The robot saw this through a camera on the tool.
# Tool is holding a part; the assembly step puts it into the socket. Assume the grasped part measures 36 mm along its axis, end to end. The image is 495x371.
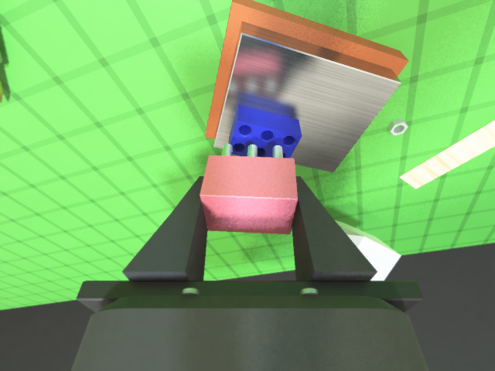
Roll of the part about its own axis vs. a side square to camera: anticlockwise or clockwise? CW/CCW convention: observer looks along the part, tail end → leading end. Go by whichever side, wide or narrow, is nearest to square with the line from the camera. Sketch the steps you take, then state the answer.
Across its leading end, its midline runs from (225, 156) to (279, 158)
Square to the camera, that would run from (225, 155) to (279, 159)
So it's rolled about 2° anticlockwise
Answer: Anticlockwise
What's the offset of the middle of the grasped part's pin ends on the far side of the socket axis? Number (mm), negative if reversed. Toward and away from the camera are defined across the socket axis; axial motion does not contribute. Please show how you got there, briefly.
Leading end at (252, 157), socket at (263, 145)
Gap along the axis ≈ 11.6 mm
Pushed straight in, it lands at (252, 142)
Its miss has a component of 2.9 px nearer to the camera
Scale that way ≈ 1.46 px/mm
Offset = 2.9 / 1.46 = 2.0 mm
Answer: -2.0
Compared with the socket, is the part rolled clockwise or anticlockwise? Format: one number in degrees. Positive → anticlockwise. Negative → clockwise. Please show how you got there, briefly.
Across its leading end, its midline runs from (225, 156) to (279, 158)
Matched to the socket, that would run from (226, 150) to (278, 163)
So it's rolled about 16° anticlockwise
Answer: +16
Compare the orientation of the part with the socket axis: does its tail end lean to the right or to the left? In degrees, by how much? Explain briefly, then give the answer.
Leading end at (252, 157)
30 mm back along its center line: (249, 204)
If it were straight, that would be at (253, 205)
The difference has a component of 3.6 px to the left
At about 2.34 px/mm, that's 3.6 / 2.34 = 1.5 mm
Its tail end leans asin(1.5 / 30) = 3° that way, so its leading end points to the right
Answer: 3 degrees left
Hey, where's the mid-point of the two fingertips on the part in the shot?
(249, 185)
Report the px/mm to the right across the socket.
1.9
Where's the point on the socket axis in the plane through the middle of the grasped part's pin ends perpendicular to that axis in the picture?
(264, 159)
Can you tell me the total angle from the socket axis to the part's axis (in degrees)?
3
